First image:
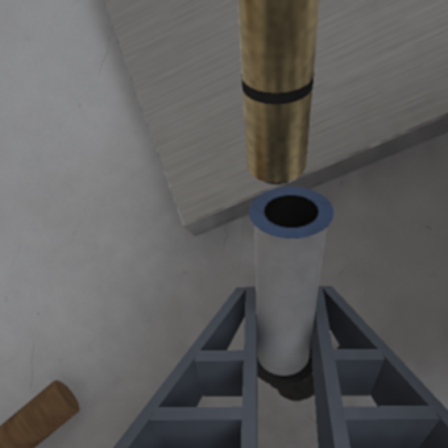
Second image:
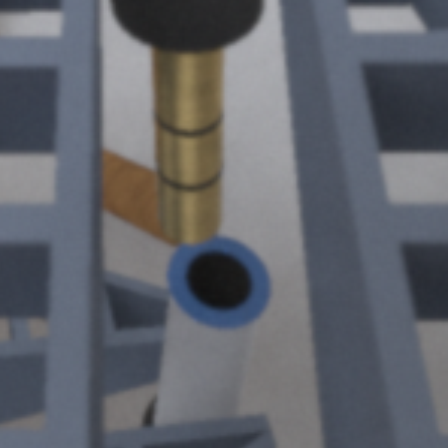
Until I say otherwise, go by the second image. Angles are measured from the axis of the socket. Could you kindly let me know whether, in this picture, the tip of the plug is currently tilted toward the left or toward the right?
The tip is tilted toward the right.
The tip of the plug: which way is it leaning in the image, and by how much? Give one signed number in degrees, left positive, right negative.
-5°
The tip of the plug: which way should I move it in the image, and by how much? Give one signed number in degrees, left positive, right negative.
5°
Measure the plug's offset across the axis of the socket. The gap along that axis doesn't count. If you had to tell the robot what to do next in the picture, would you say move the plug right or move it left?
I'd say move it right.
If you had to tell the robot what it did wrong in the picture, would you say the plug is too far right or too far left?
I'd say it's too far left.
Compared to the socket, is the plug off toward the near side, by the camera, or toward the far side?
Toward the far side, 0.7 mm.
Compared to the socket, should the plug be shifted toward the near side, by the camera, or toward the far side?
Toward the near side, 0.7 mm.
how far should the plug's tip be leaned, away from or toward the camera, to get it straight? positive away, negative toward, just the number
-2°
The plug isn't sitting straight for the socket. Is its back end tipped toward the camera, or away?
Toward
